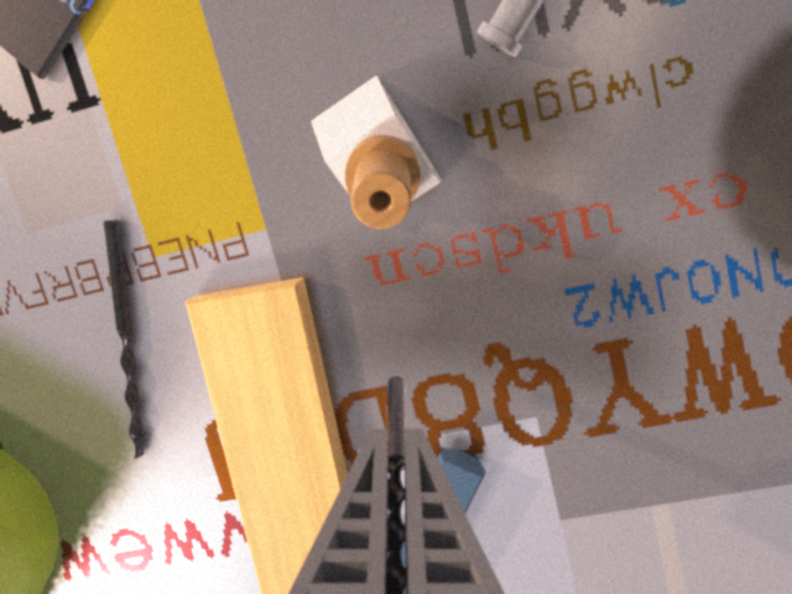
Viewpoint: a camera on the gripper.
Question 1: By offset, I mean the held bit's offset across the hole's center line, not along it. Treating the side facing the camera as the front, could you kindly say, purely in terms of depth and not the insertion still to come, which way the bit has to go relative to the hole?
Toward the front

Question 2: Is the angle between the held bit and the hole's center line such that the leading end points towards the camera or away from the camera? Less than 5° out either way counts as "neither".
neither
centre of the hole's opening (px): (381, 201)
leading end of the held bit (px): (396, 382)
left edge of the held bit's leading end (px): (387, 382)
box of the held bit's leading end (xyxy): [387, 375, 404, 389]
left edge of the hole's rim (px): (370, 201)
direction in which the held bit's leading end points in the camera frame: [0.00, -0.43, 0.90]
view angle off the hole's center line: 18°
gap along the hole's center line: 0.1 mm
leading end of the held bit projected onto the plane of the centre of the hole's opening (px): (396, 382)
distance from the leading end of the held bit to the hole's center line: 35.8 mm
